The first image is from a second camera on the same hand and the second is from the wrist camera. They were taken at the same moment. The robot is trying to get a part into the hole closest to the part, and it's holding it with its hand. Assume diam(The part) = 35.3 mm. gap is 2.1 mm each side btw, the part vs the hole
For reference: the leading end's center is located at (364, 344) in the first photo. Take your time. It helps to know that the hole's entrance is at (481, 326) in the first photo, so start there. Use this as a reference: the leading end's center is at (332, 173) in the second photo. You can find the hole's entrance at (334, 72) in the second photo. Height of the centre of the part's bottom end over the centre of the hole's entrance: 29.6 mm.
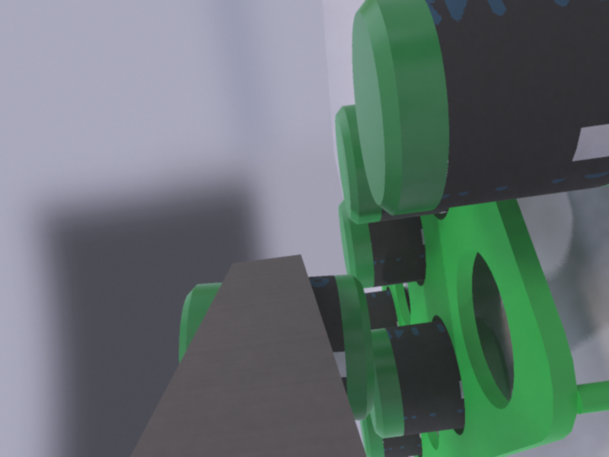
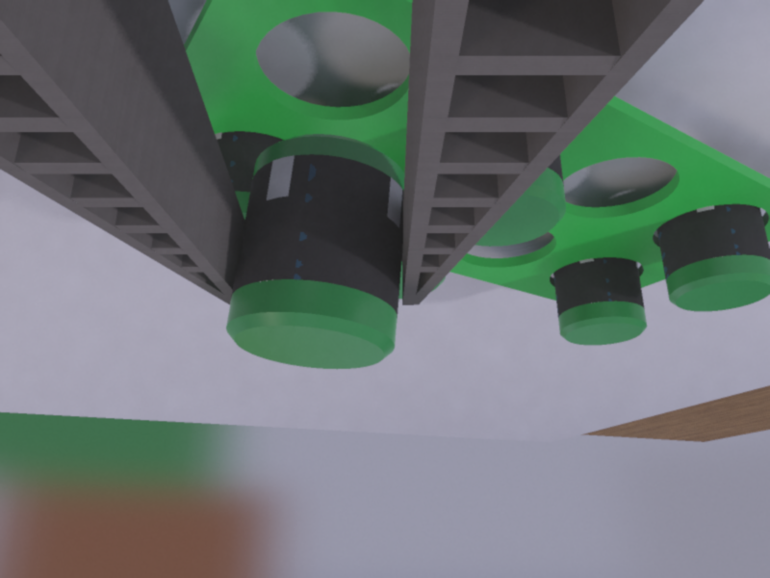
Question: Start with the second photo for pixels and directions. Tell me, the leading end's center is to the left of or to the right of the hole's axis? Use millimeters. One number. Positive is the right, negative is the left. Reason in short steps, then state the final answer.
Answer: Leading end at (332, 173), hole at (334, 72)
Gap along the axis ≈ 29.6 mm
Pushed straight in, it lands at (336, 70)
Its miss has a component of 1.4 px to the right
Scale that way ≈ 4.02 px/mm
Offset = 1.4 / 4.02 = 0.3 mm
=> +0.3
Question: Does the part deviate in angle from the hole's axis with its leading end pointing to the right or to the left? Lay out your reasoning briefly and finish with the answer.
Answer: Leading end at (332, 173)
30 mm back along its center line: (317, 293)
If it were straight, that would be at (328, 293)
The difference has a component of 11.3 px to the left
At about 4.65 px/mm, that's 11.3 / 4.65 = 2.4 mm
Its back end leans asin(2.4 / 30) = 5° that way, so its leading end points to the right
=> Right
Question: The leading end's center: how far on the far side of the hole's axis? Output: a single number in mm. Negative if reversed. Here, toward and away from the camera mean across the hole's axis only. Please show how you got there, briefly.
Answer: The second photo: leading end at (332, 173), hole at (334, 72)
The first photo: leading end at (364, 344), hole at (481, 326)
Let g be the gap along the axis, d the offset away from the second photo's camera, and s the offset to the right in the second photo
s ≈ 0.3 mm
In the second photo it looks 22.4 mm out along the axis: 0.77 g + 0.64 d = 22.4
In the first photo it looks 0.6 mm across the axis (down is positive): -0.73 d + 0.68 s = 0.6
Solving: g = 29.5 mm, d = -0.5 mm
=> -0.5
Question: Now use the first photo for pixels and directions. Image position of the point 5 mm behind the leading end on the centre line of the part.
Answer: (344, 345)
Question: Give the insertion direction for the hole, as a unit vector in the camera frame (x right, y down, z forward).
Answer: [0.99, -0.14, -0.01]
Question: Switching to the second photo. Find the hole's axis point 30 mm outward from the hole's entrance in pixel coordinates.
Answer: (331, 176)
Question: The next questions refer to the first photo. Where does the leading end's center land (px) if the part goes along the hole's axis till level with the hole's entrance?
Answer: (481, 328)
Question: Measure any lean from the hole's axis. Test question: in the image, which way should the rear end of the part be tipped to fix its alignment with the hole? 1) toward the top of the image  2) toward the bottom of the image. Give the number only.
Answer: 2
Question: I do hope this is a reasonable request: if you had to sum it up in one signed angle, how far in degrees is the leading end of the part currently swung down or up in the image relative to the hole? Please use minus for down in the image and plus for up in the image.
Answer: -4°
